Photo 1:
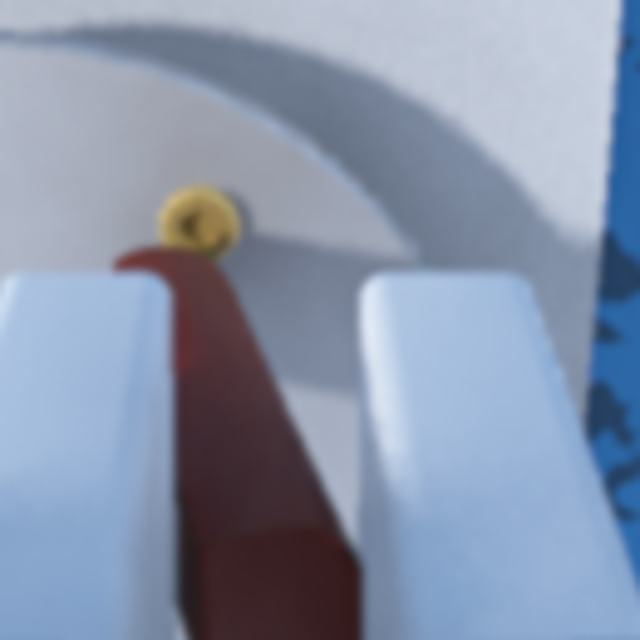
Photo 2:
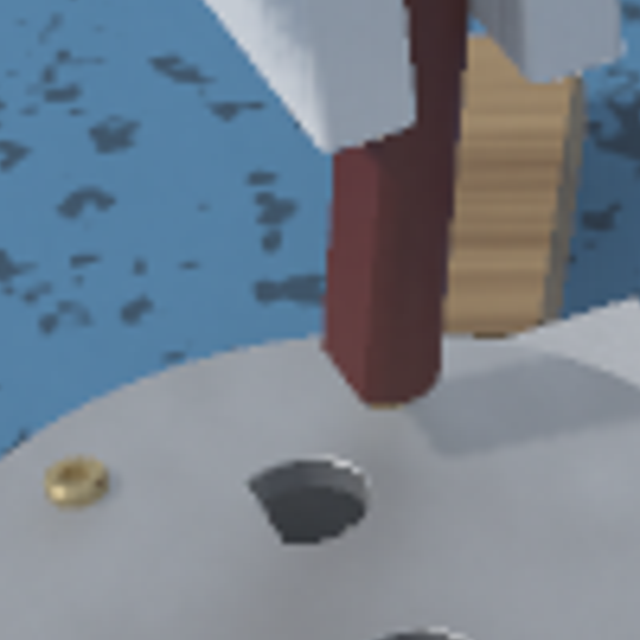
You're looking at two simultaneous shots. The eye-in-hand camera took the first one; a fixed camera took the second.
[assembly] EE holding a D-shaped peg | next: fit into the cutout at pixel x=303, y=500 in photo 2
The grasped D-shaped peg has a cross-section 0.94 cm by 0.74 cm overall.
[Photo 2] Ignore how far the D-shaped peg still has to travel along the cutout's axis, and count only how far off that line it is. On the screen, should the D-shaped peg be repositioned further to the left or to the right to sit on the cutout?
It should be repositioned further to the left.
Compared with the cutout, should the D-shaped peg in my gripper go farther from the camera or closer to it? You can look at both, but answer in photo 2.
It should go closer to the camera.
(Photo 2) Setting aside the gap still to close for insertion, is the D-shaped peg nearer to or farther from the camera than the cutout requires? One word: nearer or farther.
farther
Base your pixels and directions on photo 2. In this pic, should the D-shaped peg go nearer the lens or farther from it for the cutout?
Nearer
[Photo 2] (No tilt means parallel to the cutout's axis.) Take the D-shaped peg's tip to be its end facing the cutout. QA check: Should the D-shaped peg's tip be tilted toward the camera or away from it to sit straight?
The tip should be tilted 3° away from the camera.
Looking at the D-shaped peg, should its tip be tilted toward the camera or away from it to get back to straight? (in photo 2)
away
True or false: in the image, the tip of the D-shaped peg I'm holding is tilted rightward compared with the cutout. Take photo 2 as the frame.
False
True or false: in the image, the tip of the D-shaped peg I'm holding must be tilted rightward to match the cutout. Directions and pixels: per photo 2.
True
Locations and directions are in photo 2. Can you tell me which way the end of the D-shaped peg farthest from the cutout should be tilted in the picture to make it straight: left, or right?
Left
